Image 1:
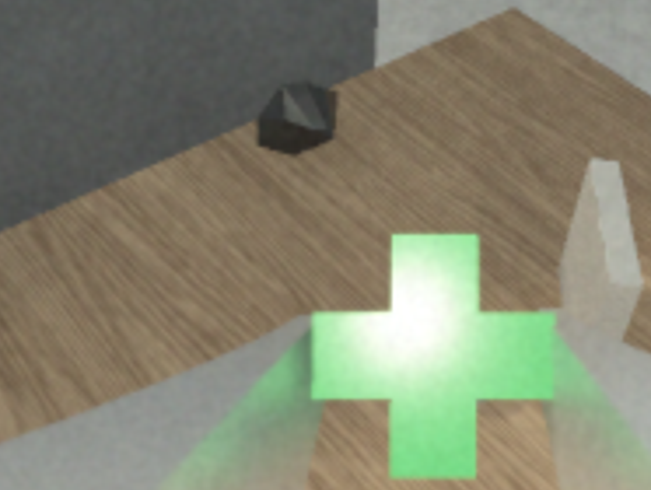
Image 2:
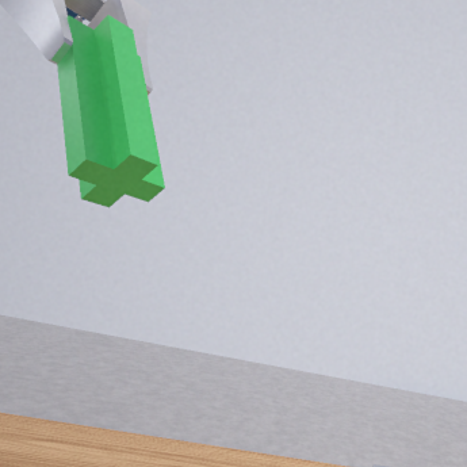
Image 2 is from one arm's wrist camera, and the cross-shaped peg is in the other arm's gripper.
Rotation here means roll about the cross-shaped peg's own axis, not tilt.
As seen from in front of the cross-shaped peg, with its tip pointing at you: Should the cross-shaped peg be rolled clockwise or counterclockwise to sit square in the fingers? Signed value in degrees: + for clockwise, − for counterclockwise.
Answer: 2
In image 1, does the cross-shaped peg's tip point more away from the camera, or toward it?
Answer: Away
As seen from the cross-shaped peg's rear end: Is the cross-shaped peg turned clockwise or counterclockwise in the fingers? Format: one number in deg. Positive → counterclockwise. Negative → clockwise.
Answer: -2
